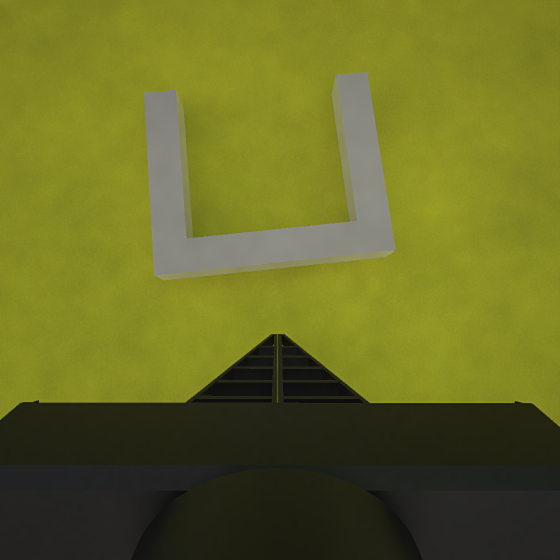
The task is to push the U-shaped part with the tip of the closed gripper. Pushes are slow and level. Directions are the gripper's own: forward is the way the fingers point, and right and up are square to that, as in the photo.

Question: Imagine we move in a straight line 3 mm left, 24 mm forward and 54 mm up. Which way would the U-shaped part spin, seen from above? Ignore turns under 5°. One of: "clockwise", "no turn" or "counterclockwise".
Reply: no turn
